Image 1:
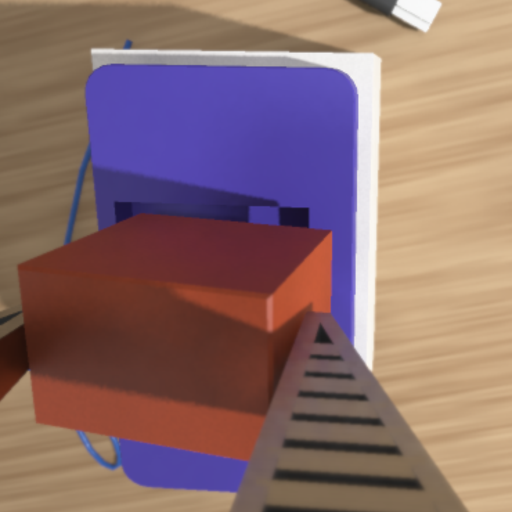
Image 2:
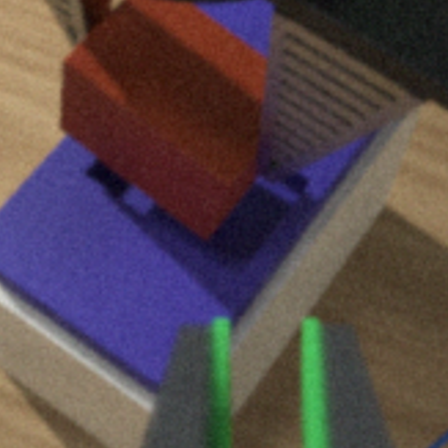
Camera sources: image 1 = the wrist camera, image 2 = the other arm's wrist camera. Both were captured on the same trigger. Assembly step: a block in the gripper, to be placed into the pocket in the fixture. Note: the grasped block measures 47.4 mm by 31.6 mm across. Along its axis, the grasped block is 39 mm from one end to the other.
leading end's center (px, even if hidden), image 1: (236, 284)
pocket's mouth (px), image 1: (213, 268)
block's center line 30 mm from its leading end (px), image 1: (168, 342)
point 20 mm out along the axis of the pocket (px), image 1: (185, 300)
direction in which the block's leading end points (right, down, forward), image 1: [0.21, -0.22, 0.95]
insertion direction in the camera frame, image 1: [0.06, -0.23, 0.97]
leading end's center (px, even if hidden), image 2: (169, 141)
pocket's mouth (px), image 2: (197, 177)
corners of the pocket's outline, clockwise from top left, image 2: (161, 85), (311, 180), (237, 277), (83, 173)
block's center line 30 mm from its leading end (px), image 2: (183, 90)
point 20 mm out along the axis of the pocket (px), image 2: (199, 140)
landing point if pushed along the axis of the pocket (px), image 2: (170, 160)
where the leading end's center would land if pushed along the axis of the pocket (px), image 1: (247, 268)
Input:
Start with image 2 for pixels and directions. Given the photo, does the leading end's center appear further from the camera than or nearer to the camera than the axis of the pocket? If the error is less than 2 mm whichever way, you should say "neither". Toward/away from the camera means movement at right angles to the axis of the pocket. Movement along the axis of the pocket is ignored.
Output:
further
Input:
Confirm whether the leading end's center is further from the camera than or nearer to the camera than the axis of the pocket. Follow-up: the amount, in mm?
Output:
further, 4.9 mm
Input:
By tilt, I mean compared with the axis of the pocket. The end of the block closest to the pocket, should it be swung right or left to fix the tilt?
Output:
It should be swung right.
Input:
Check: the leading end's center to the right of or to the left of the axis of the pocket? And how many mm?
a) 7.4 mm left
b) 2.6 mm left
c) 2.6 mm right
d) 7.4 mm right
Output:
a
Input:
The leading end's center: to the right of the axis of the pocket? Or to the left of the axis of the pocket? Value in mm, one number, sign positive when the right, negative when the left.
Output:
-7.4
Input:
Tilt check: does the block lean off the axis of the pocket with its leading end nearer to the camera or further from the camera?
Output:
further
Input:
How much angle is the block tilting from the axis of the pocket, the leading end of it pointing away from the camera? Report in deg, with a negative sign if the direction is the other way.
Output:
5
